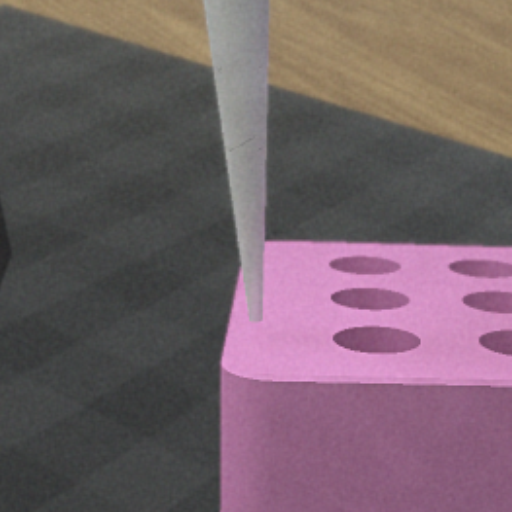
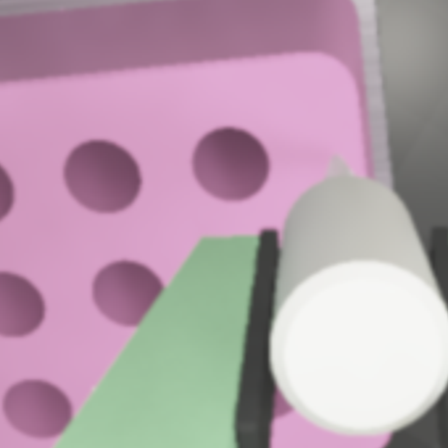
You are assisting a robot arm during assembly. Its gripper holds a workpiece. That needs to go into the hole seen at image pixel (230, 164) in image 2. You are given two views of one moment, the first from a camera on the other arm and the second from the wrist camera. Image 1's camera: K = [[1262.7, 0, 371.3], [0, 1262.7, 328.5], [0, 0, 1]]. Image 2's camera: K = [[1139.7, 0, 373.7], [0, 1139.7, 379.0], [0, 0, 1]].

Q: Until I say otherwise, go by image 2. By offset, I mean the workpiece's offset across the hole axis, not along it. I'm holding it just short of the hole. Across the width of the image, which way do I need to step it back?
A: To the left.
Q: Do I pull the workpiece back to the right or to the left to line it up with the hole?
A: left
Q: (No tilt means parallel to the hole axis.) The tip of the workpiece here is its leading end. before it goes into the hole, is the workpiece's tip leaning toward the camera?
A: no
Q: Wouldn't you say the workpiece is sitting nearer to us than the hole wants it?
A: Yes
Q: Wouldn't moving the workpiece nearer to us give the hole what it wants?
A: No
